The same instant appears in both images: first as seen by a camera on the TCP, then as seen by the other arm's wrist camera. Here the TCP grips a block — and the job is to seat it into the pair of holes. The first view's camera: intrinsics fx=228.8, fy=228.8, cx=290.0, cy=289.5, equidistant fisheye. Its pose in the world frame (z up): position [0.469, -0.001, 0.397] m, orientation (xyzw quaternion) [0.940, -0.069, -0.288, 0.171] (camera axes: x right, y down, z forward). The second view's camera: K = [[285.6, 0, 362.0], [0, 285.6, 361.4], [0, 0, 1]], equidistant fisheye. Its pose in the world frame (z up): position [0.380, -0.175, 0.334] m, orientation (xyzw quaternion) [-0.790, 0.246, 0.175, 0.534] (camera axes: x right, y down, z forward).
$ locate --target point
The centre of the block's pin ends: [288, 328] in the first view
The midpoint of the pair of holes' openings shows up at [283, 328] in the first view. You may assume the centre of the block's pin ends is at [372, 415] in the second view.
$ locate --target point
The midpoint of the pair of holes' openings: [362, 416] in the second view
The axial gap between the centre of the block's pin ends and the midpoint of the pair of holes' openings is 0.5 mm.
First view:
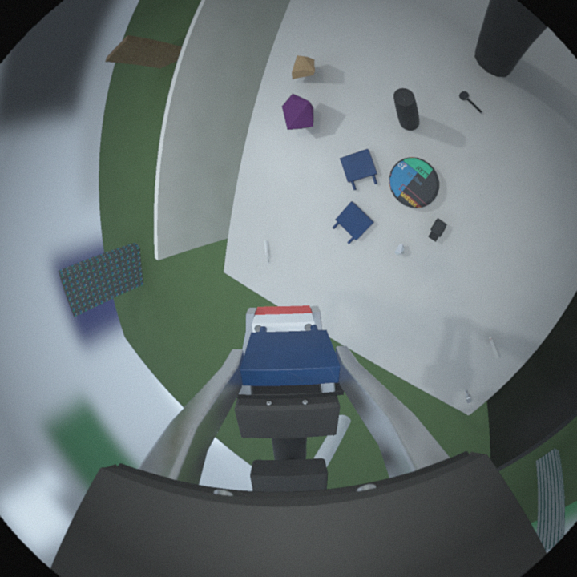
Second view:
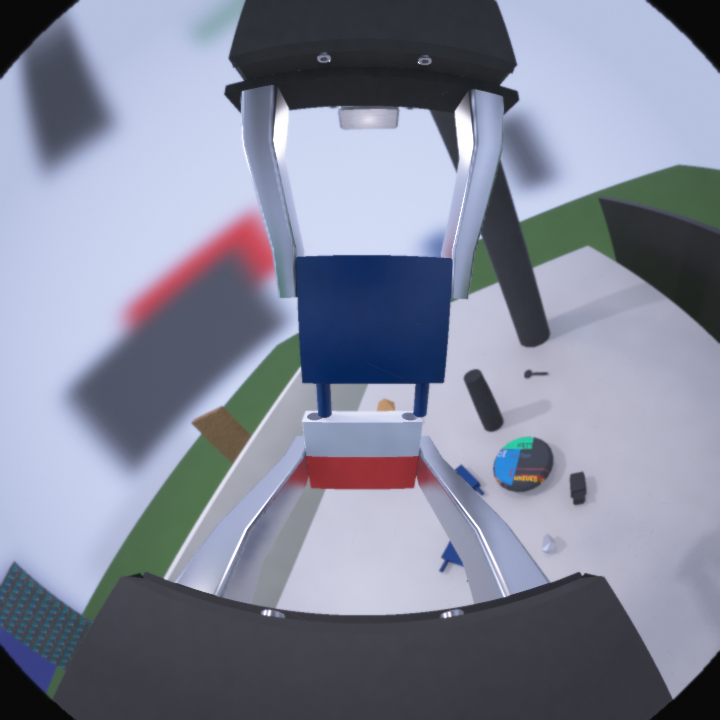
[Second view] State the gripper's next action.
Move the block 4.1 mm left. Then slide it straight in.
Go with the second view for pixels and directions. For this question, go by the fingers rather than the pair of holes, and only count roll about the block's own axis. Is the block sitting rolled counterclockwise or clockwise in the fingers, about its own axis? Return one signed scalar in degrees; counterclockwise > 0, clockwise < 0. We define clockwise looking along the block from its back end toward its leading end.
0
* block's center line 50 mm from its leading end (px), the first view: [290, 365]
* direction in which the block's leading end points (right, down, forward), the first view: [-0.02, -0.28, 0.96]
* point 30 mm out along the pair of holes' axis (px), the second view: [362, 344]
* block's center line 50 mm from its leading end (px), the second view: [374, 288]
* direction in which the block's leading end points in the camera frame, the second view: [0.00, 0.95, 0.31]
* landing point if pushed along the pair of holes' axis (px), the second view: [372, 416]
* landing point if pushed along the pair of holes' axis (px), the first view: [288, 328]
